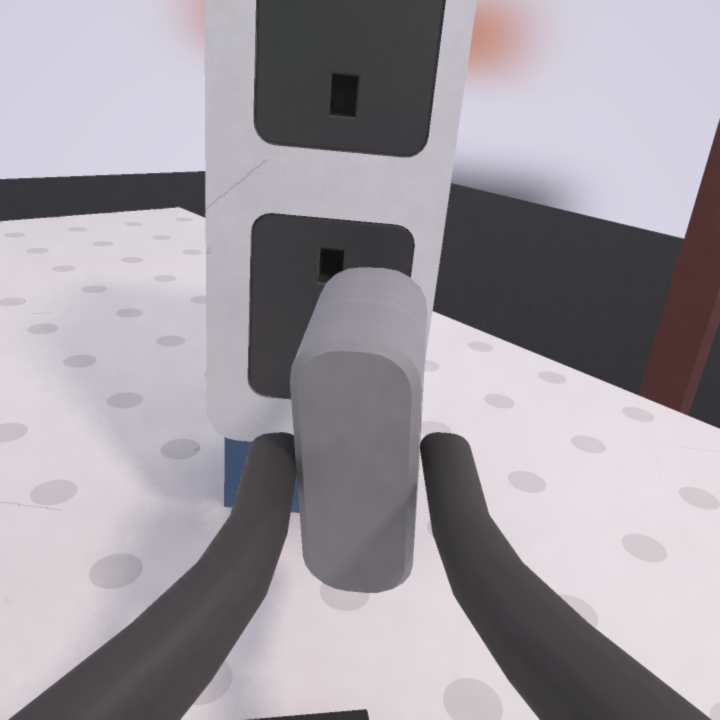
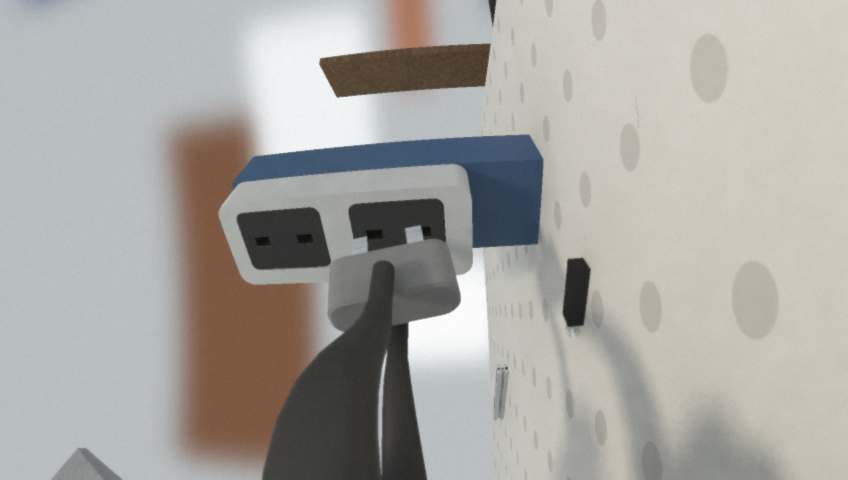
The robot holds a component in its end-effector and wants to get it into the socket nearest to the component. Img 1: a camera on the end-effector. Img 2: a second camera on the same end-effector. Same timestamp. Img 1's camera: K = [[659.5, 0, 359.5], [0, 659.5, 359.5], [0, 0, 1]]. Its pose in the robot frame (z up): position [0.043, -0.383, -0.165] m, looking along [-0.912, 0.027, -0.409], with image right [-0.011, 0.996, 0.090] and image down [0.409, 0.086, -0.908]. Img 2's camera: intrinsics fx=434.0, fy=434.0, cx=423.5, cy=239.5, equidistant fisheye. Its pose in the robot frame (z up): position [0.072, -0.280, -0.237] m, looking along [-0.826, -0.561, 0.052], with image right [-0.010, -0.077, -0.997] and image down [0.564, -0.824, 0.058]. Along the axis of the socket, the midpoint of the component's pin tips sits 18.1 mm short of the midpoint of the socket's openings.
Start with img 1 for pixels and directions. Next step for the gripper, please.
Swing the component's tail end 6 degrees right and 7 degrees closer to the camera, pivoting on its leading end. Roll it 5 degrees clockwise, as seen from its tail end. Shift the component 11 mm left and 2 mm farther from the camera. Then slide it straight in.

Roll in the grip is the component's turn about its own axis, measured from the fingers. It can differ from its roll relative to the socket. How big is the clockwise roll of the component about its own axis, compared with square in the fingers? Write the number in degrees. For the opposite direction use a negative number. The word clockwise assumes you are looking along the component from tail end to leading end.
0
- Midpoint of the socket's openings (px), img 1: [327, 315]
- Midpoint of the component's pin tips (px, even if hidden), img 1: [382, 342]
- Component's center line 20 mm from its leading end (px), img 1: [371, 401]
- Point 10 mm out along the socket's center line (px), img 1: [324, 333]
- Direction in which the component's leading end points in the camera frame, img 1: [0.12, -0.51, 0.85]
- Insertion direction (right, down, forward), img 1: [0.01, -0.41, 0.91]
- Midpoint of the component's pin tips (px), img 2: [386, 235]
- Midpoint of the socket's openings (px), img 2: [398, 233]
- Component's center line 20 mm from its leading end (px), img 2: [390, 269]
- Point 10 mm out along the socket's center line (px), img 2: [397, 246]
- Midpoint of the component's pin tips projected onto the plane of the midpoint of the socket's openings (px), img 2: [390, 212]
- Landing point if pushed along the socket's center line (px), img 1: [380, 309]

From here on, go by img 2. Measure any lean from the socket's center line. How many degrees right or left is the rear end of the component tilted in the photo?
9° right.

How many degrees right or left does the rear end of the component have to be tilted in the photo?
9° left.
